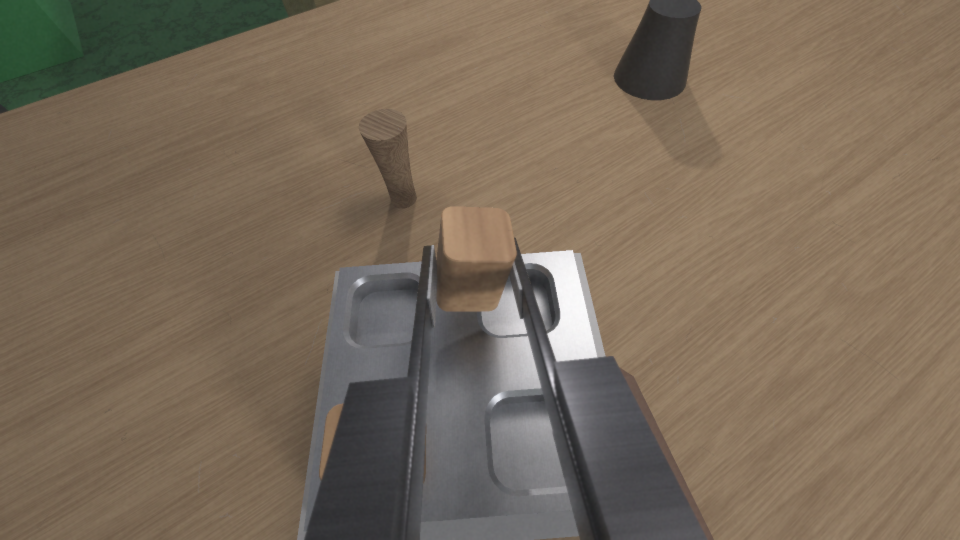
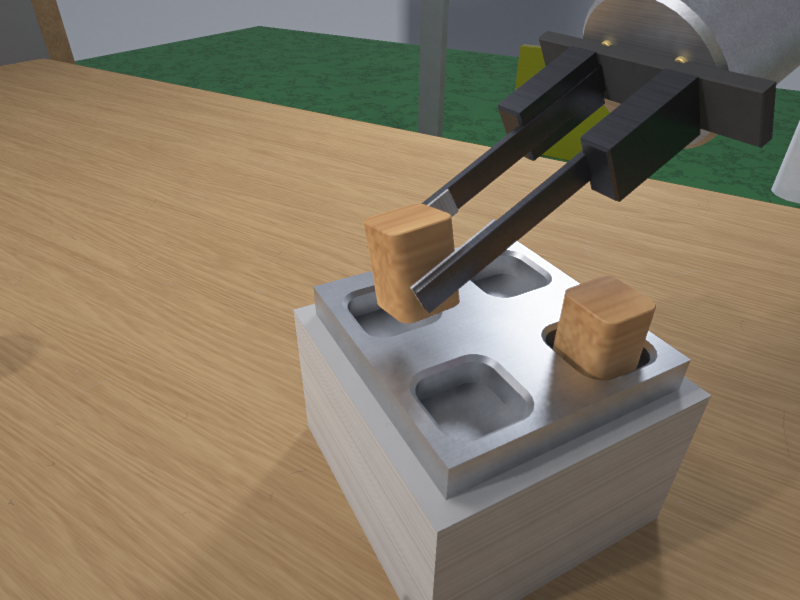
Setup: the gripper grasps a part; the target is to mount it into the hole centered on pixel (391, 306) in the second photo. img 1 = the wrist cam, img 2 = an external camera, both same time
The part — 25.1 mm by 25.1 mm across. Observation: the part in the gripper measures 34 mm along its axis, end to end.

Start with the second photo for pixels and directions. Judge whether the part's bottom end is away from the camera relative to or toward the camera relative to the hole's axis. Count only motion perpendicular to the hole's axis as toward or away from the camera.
toward
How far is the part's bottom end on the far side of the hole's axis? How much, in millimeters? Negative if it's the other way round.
-19
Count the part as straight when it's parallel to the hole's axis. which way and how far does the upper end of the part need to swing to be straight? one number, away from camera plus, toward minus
-7.9°
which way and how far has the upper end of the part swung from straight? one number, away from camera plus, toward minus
+7.9°
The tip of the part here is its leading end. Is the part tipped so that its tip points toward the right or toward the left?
Its tip points toward the right.
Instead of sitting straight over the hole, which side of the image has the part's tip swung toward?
Right
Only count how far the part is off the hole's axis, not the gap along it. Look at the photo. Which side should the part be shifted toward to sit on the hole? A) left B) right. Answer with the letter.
A
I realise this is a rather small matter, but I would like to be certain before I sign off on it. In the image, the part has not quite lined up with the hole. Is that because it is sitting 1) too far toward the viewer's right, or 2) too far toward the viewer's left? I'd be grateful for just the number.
1
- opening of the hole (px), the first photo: (516, 298)
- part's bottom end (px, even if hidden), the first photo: (466, 285)
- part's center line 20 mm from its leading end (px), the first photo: (473, 256)
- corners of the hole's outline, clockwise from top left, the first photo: (478, 270), (547, 265), (559, 329), (483, 335)
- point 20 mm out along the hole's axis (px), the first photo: (518, 275)
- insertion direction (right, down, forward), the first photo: [0.03, 0.53, 0.85]
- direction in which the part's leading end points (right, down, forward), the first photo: [-0.15, 0.58, 0.80]
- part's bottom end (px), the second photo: (418, 303)
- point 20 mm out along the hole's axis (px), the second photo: (391, 265)
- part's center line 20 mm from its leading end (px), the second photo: (411, 253)
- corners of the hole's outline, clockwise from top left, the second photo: (340, 297), (407, 278), (445, 316), (374, 339)
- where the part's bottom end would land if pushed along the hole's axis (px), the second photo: (417, 334)
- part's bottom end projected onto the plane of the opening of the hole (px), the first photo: (468, 302)
